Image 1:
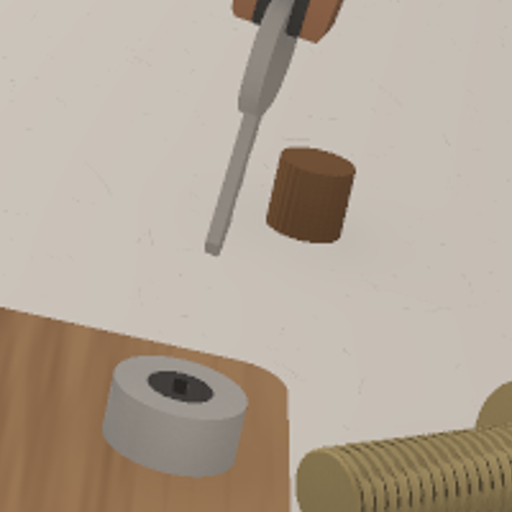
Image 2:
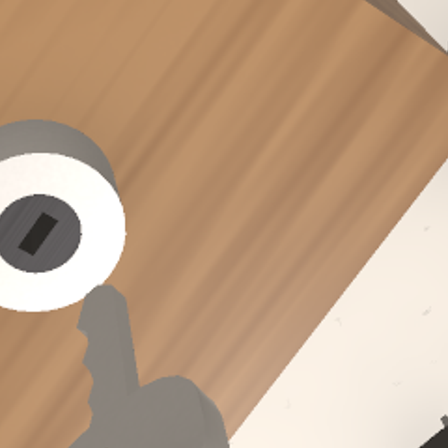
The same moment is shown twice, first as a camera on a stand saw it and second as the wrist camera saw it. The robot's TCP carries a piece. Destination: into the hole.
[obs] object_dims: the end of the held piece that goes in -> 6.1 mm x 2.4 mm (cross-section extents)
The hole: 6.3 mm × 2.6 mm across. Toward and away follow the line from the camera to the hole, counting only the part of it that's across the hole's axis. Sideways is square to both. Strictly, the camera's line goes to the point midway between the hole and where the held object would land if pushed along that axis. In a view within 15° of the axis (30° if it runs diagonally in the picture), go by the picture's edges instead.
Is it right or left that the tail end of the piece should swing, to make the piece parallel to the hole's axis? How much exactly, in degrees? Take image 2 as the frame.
2° right

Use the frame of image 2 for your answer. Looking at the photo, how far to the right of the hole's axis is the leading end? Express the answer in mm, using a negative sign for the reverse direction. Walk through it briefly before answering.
Leading end at x=98, y=296, hole at x=37, y=233
Gap along the axis ≈ 31.2 mm
Pushed straight in, it lands at x=74, y=183
Its miss has a component of 44.7 px right
Scale that way ≈ 7.33 px/mm
Offset = 44.7 / 7.33 = 6.1 mm
=> 6.1

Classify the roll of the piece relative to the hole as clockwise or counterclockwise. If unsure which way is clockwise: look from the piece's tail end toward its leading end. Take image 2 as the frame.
Clockwise

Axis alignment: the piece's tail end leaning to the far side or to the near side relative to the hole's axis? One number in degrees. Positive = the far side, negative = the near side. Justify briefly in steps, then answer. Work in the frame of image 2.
If it were straight, the piece would be seen about 30° from end-on
It's seen about 27° from end-on
Its tail end leans 30 - 27 = 3° to the near side, so its leading end points to the far side
=> -3

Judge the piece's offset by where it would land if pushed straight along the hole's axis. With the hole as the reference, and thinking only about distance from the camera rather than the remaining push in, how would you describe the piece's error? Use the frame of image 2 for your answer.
Closer to the camera than the target
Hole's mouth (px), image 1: x=180, y=386
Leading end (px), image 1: x=212, y=252
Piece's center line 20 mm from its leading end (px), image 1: x=242, y=152
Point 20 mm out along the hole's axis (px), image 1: x=201, y=289
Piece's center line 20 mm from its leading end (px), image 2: x=108, y=384
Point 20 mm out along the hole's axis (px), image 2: x=48, y=306
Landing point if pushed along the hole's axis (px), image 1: x=178, y=408
